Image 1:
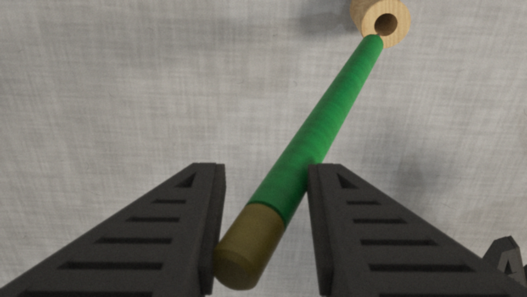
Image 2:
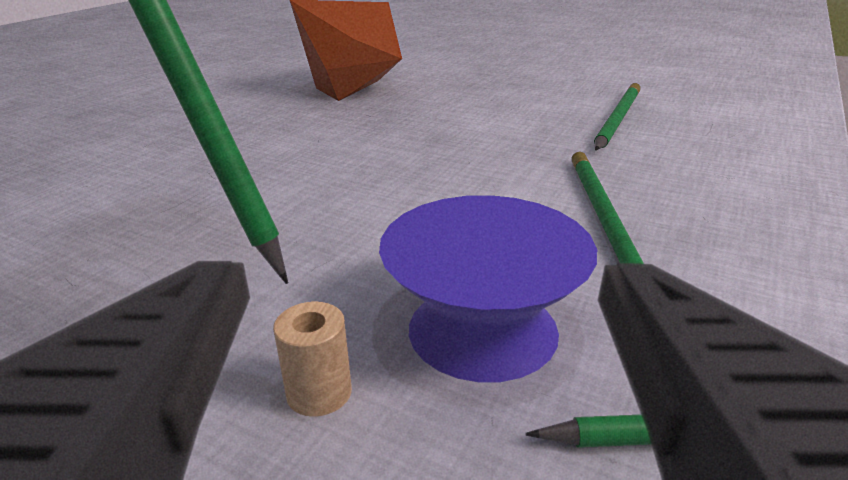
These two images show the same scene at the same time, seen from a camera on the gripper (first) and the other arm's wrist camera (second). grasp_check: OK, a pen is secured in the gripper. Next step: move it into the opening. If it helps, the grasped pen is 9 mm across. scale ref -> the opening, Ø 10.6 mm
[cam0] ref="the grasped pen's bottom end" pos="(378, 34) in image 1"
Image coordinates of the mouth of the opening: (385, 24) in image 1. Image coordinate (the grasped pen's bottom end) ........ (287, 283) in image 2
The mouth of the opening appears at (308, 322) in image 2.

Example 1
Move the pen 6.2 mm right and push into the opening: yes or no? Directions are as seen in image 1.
No. Swing the pen's rear end 22° right, pivoting on its leading end. Then make that move, and push it straight in.
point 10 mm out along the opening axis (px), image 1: (391, 31)
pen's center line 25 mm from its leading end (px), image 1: (367, 52)
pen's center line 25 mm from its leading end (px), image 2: (251, 212)
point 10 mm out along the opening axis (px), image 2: (305, 296)
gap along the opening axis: 13.5 mm
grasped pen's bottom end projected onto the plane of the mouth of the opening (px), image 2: (292, 317)
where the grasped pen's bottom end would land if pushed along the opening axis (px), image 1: (372, 25)
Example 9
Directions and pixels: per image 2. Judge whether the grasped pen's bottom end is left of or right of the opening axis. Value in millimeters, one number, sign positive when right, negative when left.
-4.8
